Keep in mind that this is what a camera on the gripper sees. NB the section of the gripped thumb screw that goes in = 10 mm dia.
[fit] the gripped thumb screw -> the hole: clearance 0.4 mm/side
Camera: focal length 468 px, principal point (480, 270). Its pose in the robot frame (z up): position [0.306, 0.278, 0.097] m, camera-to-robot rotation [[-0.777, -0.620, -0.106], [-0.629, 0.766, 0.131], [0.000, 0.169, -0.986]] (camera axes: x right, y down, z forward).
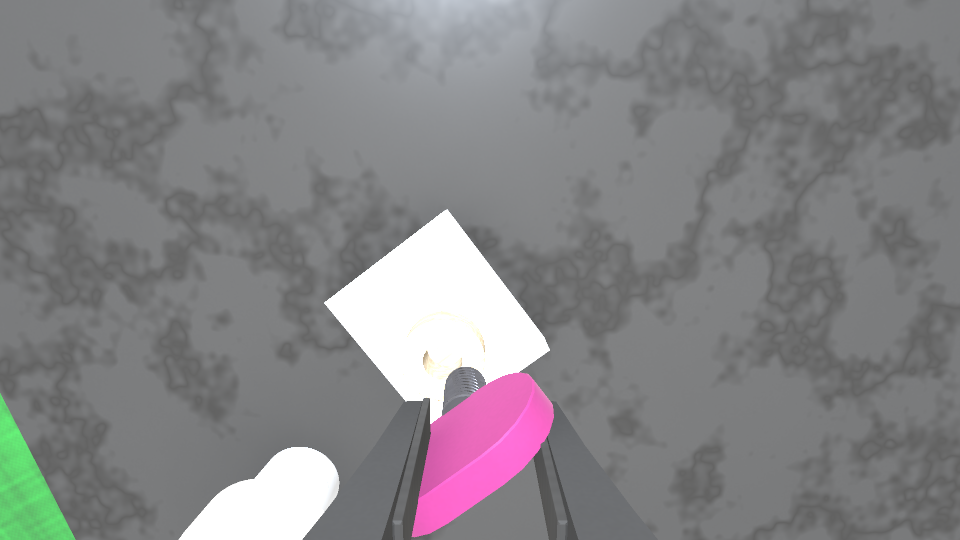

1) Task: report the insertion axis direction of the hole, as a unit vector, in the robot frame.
[0.00, 0.00, -1.00]
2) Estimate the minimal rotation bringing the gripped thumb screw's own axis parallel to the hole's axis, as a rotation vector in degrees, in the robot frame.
[-1, 1, 0]
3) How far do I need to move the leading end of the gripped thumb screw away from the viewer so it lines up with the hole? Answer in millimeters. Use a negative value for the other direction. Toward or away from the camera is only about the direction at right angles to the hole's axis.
+1.1
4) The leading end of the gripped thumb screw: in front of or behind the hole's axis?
In front
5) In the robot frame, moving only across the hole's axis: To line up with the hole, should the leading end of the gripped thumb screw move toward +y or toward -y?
+y
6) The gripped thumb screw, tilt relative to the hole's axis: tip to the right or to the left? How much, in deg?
1° left
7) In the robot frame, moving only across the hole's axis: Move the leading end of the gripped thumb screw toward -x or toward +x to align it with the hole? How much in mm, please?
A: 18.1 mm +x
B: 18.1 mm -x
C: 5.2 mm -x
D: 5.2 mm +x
D
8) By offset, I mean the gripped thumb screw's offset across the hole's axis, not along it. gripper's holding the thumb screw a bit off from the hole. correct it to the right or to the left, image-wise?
to the left
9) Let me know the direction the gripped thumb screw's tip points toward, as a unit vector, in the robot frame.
[0.02, 0.01, -1.00]
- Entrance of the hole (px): (442, 361)
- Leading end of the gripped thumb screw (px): (465, 385)
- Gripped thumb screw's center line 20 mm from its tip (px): (465, 427)
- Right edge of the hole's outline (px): (462, 364)
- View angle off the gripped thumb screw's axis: 24°
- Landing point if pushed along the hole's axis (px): (467, 361)
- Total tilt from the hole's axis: 1°
